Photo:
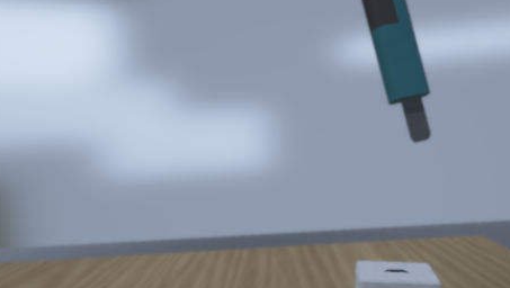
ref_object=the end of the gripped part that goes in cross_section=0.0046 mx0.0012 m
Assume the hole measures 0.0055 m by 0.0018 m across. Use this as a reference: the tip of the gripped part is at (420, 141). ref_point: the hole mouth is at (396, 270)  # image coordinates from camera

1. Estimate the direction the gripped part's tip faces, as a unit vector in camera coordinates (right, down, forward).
[0.25, 0.97, -0.01]

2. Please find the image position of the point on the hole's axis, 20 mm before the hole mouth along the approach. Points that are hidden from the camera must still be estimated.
(401, 178)

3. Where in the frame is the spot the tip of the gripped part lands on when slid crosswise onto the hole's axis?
(404, 140)

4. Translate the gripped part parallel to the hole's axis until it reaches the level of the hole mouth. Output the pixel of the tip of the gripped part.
(411, 271)

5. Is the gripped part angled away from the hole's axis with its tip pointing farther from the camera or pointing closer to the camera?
closer

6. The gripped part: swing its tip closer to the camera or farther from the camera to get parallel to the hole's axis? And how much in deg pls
8° farther

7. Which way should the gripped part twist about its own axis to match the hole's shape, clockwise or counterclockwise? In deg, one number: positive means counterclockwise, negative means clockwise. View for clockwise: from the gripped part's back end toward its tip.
-17

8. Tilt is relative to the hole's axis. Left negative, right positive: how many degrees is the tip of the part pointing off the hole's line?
18°

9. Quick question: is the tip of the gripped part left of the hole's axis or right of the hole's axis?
right
